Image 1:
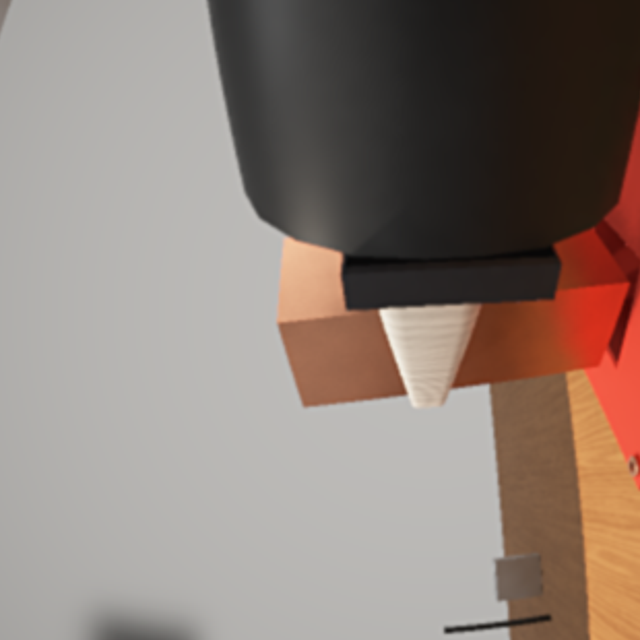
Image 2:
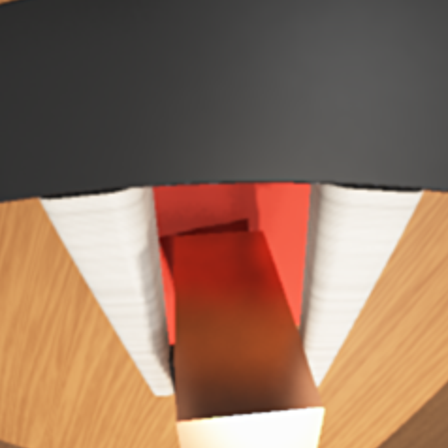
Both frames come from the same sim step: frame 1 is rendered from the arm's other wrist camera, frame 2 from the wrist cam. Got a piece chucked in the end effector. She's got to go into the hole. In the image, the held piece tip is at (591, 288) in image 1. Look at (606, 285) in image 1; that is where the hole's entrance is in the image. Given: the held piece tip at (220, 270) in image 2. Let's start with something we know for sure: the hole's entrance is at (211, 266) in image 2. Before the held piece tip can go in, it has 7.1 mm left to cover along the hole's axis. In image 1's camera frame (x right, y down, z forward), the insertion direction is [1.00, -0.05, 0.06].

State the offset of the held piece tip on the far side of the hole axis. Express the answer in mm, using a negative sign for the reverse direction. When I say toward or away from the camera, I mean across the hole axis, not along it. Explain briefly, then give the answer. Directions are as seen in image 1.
Image 1: tip at (591, 288), hole at (606, 285)
Image 2: tip at (220, 270), hole at (211, 266)
Let g be the gap along the axis, d the offset away from image 1's camera, and s the offset downward in image 1
s ≈ 0.8 mm
In image 1 it looks 4.8 mm out along the axis: 0.92 g + 0.39 d = 4.8
In image 2 it looks 3.4 mm across the axis (right is positive): -0.68 d + 0.73 s = 3.4
Solving: g = 7.0 mm, d = -4.1 mm
Answer: -4.1
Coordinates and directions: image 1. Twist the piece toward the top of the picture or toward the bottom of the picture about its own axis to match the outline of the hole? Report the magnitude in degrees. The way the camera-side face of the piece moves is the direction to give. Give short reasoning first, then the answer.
Across its tip, its midline runs from (579, 327) to (603, 244)
Matched to the hole, that would run from (583, 333) to (598, 238)
So it's rolled about 11° toward the bottom of the picture
Answer: Up, 11°
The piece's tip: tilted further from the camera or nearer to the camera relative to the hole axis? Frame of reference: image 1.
Further
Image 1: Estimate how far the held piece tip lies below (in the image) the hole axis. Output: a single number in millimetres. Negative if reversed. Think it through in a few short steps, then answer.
Tip at (591, 288), hole at (606, 285)
Gap along the axis ≈ 7.1 mm
Pushed straight in, it lands at (611, 287)
Its miss has a component of 2.4 px toward the bottom of the picture
Scale that way ≈ 3.13 px/mm
Offset = 2.4 / 3.13 = 0.8 mm
Answer: +0.8
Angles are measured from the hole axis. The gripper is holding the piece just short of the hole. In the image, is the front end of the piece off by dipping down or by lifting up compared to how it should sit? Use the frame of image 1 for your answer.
up
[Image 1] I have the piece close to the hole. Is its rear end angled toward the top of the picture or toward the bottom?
Bottom
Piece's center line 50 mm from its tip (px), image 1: (433, 306)
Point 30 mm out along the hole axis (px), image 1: (517, 290)
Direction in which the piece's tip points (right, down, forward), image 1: [0.98, -0.11, 0.13]
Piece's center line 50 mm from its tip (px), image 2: (233, 353)
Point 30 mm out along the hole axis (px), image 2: (209, 309)
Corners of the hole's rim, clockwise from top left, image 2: (158, 238), (246, 220), (261, 294), (181, 307)
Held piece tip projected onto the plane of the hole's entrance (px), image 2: (220, 261)
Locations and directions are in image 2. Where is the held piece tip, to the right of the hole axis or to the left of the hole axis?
Right
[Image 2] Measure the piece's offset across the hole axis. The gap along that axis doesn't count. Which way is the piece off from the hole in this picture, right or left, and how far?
Right, 3.5 mm
